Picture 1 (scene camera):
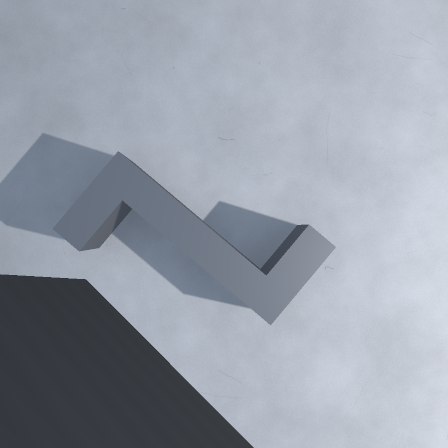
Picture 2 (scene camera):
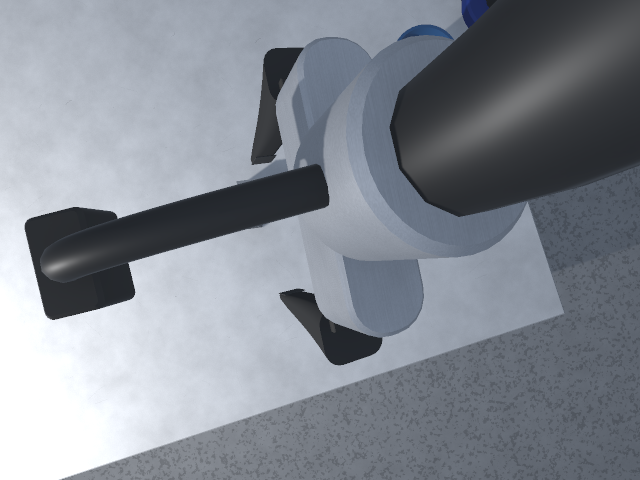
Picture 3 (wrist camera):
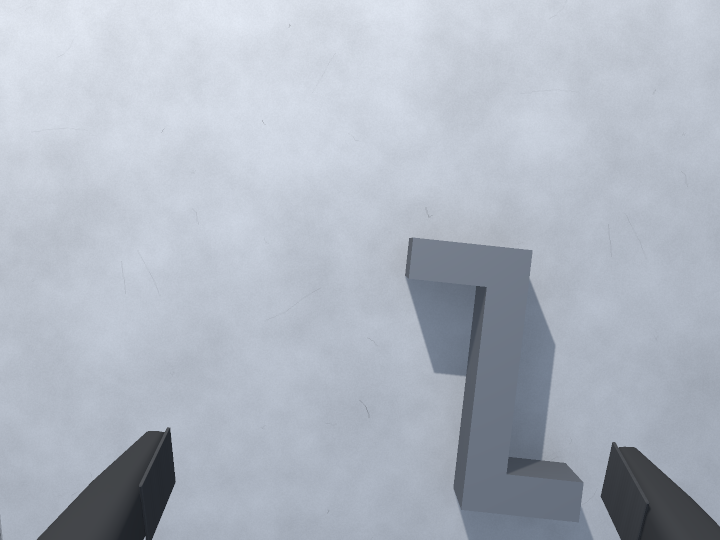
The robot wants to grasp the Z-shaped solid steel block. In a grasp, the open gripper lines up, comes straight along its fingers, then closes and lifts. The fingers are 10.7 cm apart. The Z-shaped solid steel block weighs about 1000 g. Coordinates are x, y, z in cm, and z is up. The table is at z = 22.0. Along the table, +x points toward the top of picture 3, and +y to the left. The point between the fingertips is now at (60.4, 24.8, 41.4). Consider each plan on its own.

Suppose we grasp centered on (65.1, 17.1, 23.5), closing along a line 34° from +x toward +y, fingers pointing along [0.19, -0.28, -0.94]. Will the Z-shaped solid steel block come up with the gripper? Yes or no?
No

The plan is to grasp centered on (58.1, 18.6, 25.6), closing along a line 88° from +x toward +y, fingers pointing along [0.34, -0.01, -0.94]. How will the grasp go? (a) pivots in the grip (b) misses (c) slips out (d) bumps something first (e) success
b

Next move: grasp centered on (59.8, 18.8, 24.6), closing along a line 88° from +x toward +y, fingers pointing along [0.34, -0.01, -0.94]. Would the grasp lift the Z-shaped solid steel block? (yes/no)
yes

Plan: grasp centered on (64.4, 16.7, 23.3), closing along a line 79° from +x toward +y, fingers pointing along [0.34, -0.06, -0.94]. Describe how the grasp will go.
A finger hits the Z-shaped solid steel block on the way in.

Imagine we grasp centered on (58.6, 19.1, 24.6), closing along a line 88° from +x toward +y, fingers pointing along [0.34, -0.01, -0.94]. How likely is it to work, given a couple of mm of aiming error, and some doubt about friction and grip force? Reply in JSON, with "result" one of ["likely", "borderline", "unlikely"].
{"result": "borderline"}

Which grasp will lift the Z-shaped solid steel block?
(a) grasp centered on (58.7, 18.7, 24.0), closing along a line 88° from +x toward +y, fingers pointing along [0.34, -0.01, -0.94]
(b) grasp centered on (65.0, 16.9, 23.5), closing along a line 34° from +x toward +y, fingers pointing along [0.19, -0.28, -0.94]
(a)

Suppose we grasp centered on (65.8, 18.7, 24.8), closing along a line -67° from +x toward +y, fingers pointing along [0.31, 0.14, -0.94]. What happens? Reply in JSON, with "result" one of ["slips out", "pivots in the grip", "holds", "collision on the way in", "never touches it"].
{"result": "slips out"}

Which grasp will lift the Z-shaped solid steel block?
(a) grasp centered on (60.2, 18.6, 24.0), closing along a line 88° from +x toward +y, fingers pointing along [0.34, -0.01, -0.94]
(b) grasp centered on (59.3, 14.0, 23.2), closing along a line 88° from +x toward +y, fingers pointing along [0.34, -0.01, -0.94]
(a)

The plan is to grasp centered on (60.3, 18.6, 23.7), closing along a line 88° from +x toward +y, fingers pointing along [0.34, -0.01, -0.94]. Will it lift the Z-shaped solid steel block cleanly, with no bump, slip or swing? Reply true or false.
true

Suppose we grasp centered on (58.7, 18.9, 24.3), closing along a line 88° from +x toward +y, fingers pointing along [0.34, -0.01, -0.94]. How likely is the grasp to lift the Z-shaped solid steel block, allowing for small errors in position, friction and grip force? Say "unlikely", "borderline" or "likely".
likely

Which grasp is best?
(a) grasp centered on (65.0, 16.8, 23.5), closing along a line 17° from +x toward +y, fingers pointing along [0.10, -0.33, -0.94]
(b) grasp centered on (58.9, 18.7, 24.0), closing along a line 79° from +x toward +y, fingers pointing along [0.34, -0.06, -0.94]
(b)

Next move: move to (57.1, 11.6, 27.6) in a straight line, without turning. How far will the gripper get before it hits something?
All the way

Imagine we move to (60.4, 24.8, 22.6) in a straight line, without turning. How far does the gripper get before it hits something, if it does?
About 16.2 cm

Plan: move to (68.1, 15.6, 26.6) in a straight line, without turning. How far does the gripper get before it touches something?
All the way

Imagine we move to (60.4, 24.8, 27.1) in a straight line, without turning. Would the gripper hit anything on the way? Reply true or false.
false
